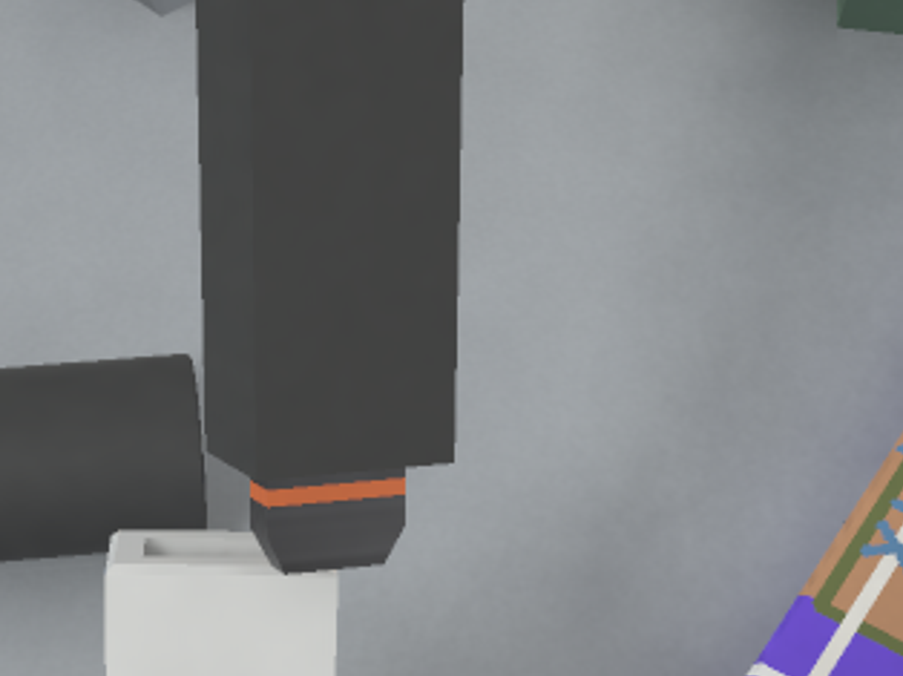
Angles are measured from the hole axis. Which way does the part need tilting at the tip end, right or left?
Left

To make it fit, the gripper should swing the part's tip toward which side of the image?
Left

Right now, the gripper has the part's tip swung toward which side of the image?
Right

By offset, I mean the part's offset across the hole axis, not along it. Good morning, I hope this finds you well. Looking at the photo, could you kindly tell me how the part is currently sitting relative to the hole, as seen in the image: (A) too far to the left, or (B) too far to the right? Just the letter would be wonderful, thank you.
B

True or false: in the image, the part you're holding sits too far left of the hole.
False

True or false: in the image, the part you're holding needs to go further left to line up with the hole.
True

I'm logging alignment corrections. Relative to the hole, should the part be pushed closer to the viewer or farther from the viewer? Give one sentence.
It should be pushed farther from the viewer.

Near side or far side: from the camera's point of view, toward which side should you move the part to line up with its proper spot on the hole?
Far side
